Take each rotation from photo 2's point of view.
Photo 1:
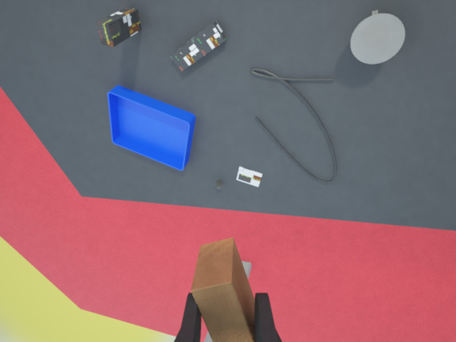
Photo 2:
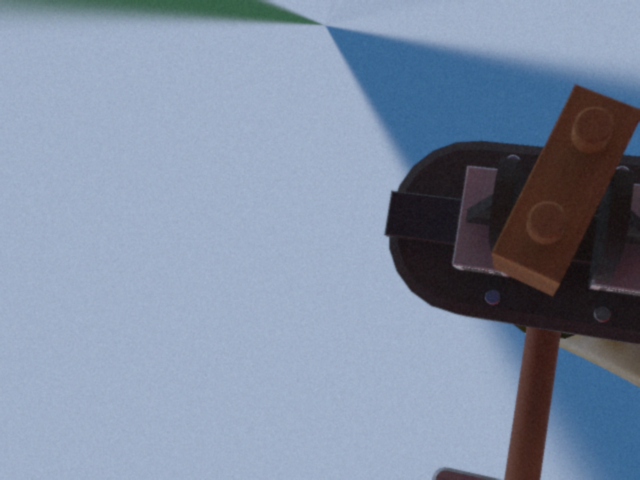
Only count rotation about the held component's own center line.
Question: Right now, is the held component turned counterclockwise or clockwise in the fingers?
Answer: Clockwise
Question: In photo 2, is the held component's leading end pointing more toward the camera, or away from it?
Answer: Toward
